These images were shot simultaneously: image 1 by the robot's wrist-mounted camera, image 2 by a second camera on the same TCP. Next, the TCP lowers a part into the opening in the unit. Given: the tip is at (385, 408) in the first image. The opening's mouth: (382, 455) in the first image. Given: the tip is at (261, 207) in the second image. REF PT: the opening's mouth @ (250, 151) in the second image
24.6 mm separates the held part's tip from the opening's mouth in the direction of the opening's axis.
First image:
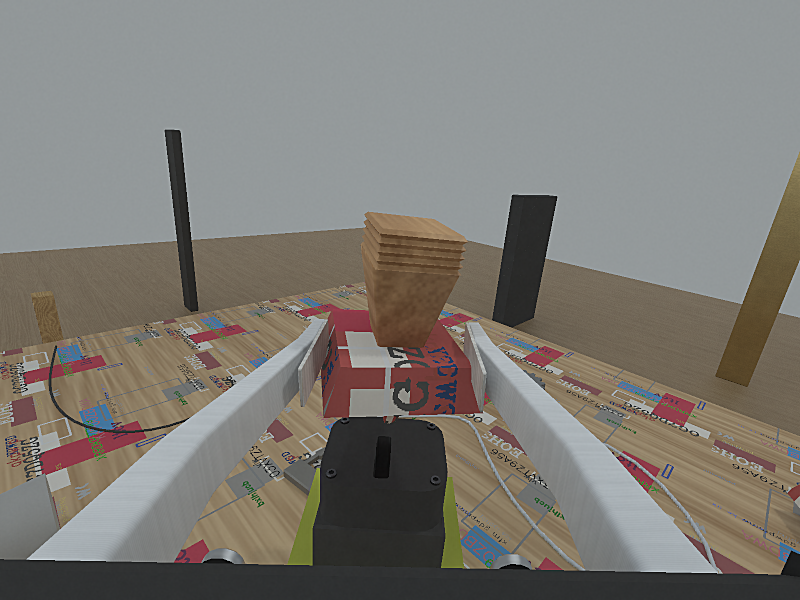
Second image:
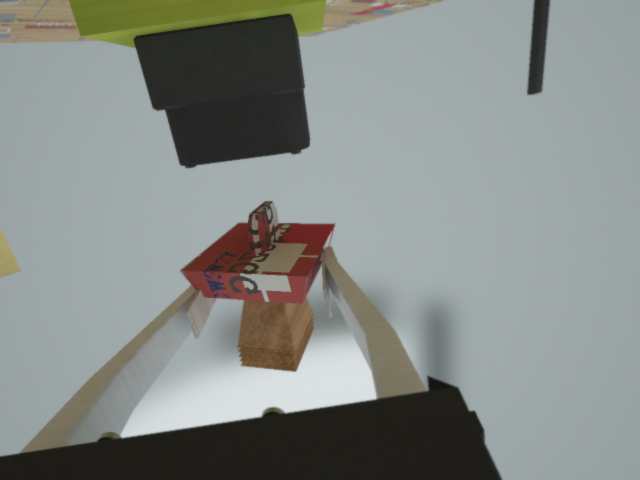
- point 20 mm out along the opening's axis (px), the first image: (385, 416)
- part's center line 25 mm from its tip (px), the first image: (393, 353)
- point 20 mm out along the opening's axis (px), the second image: (259, 197)
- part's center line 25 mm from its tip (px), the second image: (268, 258)
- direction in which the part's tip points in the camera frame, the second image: [-0.07, -0.92, -0.38]
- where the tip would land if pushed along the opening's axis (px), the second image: (250, 151)
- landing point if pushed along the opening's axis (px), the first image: (382, 457)

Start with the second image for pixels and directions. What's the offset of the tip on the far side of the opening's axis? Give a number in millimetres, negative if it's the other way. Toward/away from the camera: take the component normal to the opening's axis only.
-1

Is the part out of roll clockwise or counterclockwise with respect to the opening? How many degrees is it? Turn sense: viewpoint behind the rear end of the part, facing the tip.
14° counterclockwise

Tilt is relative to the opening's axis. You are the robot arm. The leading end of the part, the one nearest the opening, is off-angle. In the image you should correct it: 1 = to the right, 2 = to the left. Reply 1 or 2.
2

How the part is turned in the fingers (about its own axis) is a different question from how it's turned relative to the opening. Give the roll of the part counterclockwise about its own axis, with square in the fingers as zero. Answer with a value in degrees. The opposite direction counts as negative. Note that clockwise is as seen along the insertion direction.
14

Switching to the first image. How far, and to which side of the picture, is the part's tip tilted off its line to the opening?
3° to the left

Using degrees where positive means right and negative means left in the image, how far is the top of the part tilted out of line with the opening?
3°
